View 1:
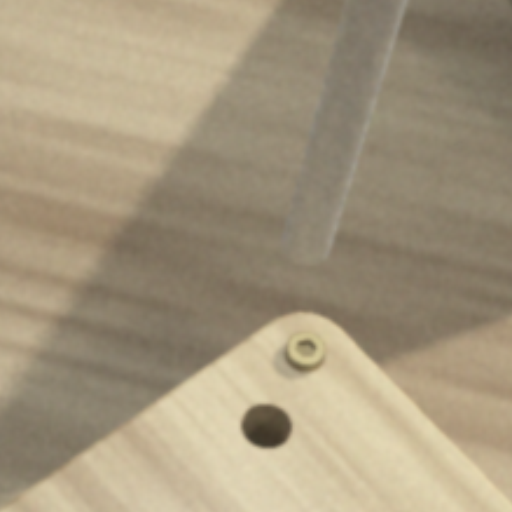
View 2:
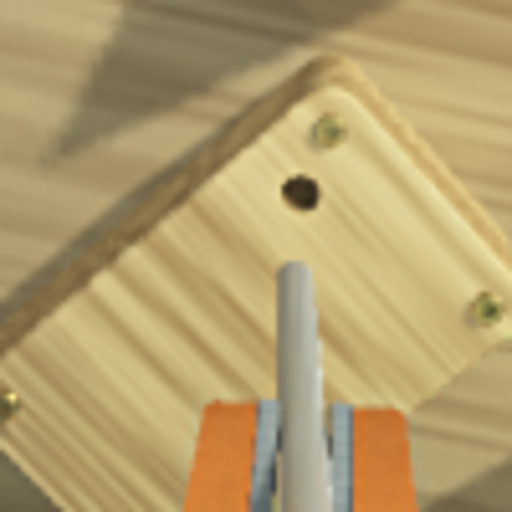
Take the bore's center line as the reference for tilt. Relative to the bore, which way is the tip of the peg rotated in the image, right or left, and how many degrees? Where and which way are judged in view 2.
Left, 2.3 degrees
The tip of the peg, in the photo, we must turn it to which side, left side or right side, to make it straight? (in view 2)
right
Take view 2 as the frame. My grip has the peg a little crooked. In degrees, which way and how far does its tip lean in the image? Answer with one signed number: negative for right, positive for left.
2.3°
